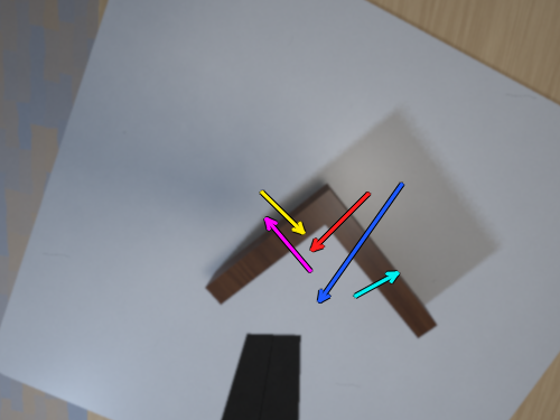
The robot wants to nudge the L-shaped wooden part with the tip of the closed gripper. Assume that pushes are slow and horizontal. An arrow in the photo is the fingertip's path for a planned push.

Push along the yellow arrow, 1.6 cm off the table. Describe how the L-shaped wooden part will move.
It slides along with almost no turn.
